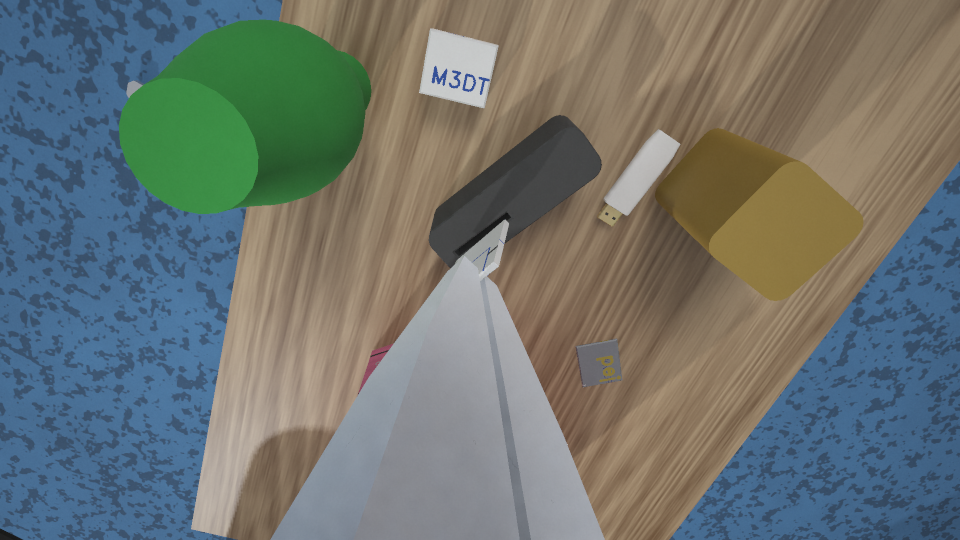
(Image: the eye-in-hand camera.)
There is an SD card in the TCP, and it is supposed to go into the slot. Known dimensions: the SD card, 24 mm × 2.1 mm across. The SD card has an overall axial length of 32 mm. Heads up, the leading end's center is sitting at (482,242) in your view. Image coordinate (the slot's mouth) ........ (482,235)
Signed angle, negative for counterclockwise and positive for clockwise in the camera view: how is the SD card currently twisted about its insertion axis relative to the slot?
-6°

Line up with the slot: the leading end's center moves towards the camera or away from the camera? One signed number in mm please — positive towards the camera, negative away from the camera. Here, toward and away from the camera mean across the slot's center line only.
-0.6

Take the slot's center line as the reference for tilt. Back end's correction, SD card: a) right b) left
a

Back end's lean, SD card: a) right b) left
b

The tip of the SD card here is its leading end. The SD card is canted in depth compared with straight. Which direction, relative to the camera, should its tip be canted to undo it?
Away from the camera

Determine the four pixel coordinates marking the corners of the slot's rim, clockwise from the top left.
(454,252), (507,212), (511,218), (458,257)

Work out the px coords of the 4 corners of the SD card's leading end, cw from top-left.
(456,260), (504,218), (509,223), (460,264)

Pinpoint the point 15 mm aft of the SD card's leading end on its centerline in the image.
(475,261)

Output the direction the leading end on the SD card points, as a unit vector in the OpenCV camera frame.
[0.14, -0.47, 0.87]

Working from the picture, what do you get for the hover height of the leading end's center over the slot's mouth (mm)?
8.1 mm

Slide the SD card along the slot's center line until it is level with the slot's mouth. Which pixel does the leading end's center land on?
(482,233)
